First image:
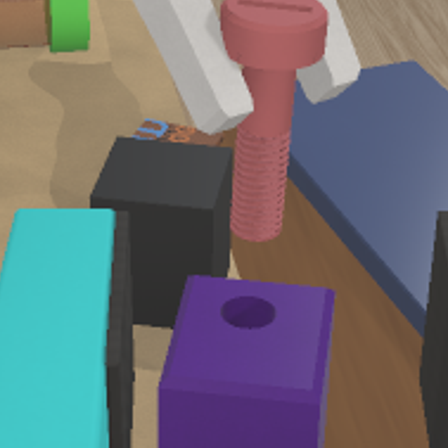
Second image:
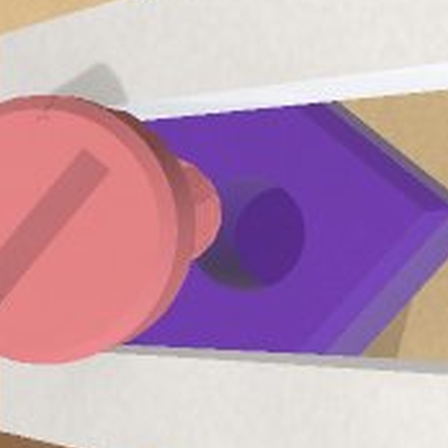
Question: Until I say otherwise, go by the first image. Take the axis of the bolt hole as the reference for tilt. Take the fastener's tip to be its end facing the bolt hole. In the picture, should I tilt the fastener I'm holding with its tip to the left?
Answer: No
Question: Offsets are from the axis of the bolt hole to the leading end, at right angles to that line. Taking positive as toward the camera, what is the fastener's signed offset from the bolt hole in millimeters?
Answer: +4 mm
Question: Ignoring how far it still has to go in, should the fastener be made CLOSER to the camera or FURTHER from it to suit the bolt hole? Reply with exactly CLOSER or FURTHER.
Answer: FURTHER
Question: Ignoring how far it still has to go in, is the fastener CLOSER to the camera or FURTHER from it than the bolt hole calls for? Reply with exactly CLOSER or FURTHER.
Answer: CLOSER
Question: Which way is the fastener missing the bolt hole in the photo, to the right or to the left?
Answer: It's missing it to the right.
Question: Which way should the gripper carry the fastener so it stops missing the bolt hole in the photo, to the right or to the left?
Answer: It should carry it to the left.
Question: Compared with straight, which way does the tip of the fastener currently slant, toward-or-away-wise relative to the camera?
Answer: Toward the camera
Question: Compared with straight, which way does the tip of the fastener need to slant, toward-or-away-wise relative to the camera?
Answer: Away from the camera
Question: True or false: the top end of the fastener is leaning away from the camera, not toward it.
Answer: True
